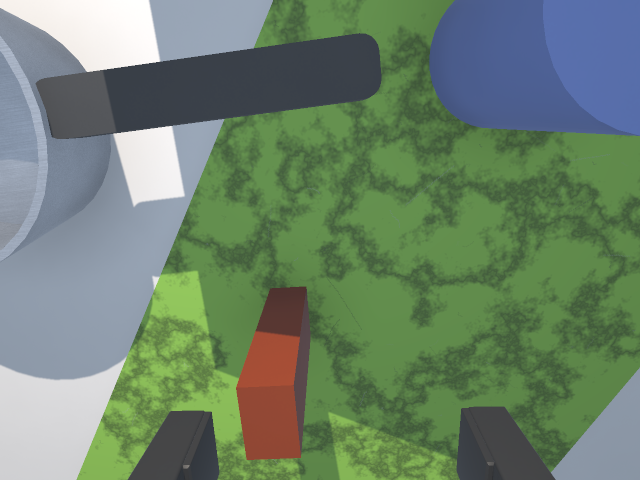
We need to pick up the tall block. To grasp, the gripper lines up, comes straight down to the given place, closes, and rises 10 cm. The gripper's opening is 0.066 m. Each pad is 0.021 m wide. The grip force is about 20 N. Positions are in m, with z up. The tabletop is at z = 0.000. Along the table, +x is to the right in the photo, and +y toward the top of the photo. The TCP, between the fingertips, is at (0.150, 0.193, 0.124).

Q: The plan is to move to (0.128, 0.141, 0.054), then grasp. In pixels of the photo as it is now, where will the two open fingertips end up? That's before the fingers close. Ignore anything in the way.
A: (218, 418) and (356, 417)

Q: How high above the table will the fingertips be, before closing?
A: 0.054 m

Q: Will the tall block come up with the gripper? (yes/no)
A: no

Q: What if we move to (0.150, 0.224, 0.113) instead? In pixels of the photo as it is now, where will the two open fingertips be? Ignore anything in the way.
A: (218, 320) and (456, 315)

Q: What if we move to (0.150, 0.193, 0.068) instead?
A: (252, 336) and (415, 333)
